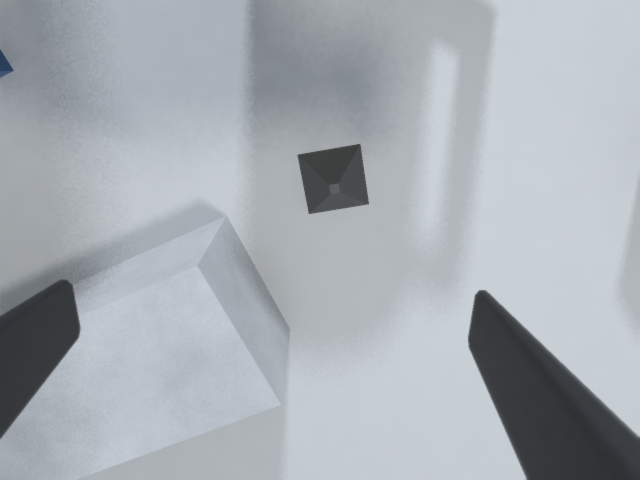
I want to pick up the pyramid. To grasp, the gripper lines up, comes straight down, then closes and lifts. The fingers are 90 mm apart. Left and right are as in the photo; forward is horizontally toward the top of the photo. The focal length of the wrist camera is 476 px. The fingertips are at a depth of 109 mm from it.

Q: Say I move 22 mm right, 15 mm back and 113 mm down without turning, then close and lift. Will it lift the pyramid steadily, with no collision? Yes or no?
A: No

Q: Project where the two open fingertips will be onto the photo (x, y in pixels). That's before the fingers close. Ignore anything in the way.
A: [250, 213] and [445, 218]

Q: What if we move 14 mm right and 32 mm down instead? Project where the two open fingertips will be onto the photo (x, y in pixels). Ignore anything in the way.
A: [178, 250] and [487, 258]

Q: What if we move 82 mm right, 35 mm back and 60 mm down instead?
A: [392, 308] and [634, 314]

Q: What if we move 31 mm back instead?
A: [99, 413] and [457, 422]

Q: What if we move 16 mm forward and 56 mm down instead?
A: [151, 176] and [427, 183]

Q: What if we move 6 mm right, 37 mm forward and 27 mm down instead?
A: [123, 125] and [479, 134]

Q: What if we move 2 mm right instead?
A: [84, 307] and [478, 317]

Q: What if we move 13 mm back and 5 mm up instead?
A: [77, 368] and [470, 378]
